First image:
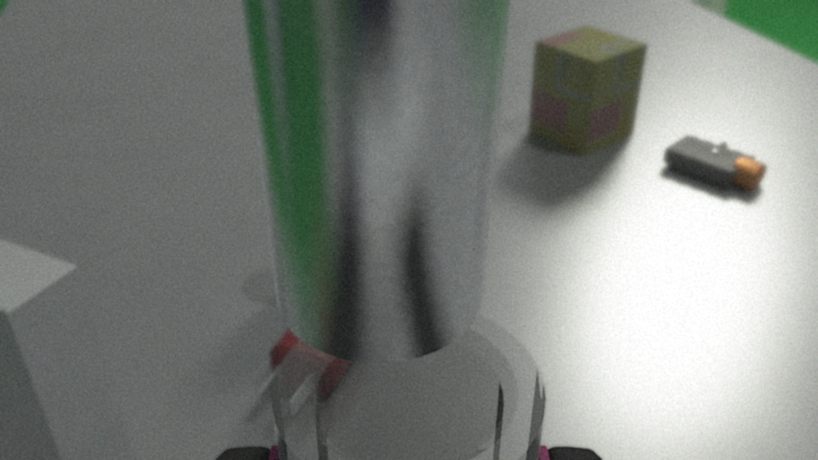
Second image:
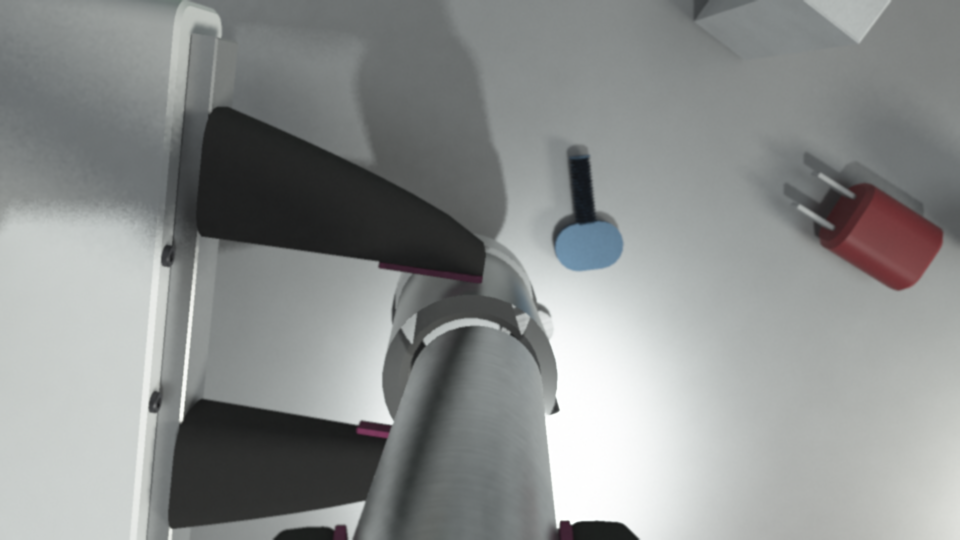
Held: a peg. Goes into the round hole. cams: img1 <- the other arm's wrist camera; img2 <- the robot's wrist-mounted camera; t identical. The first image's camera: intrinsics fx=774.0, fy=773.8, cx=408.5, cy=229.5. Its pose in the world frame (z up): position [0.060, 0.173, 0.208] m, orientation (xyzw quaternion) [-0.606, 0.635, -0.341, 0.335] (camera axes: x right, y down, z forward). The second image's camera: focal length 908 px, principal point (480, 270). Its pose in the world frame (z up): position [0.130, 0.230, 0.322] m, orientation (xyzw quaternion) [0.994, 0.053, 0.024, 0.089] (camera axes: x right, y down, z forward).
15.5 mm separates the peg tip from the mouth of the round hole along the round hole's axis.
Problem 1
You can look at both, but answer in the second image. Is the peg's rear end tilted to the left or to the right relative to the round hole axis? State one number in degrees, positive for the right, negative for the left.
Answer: -4
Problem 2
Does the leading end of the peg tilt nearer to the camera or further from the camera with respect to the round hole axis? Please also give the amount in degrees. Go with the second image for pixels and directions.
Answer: 0°
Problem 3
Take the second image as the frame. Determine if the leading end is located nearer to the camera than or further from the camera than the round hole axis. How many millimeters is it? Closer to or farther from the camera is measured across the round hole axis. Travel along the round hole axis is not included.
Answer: nearer, 3.6 mm
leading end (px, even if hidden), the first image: (380, 299)
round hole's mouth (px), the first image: (408, 385)
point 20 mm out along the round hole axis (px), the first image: (408, 272)
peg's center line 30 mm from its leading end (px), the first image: (377, 94)
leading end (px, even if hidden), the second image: (475, 387)
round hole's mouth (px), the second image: (470, 380)
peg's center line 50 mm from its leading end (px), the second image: (463, 494)
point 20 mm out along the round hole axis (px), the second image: (473, 412)
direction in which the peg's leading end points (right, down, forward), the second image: [0.03, -0.20, 0.98]
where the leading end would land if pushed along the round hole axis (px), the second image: (473, 364)
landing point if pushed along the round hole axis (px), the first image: (382, 384)
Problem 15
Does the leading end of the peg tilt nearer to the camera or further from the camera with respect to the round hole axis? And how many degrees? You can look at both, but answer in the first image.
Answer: further, 4°
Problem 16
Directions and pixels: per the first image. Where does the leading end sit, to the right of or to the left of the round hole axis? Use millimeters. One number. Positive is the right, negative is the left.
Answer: -3.8
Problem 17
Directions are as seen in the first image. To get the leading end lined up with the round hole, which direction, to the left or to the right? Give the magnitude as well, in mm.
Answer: right, 3.8 mm
